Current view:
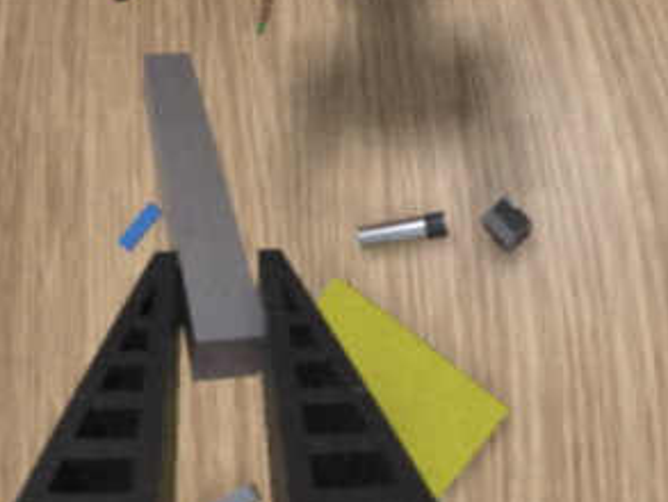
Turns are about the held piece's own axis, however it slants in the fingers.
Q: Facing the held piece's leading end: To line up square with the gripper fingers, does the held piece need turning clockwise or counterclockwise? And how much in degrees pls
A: clockwise, 6°
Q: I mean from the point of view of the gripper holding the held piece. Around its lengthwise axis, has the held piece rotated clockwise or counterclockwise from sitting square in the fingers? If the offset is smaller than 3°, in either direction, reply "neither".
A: clockwise
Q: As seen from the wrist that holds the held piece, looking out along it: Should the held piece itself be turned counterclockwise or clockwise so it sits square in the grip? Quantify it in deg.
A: counterclockwise, 6°
